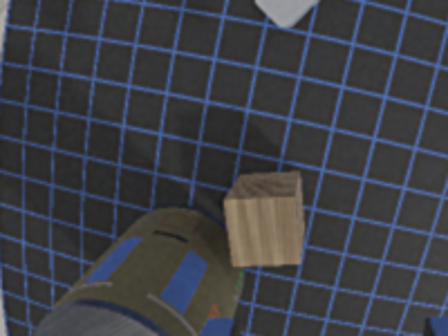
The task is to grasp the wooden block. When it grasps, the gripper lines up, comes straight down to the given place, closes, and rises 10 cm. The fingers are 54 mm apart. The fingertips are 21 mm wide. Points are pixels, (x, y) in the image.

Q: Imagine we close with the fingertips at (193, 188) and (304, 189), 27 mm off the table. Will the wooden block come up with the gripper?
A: Yes
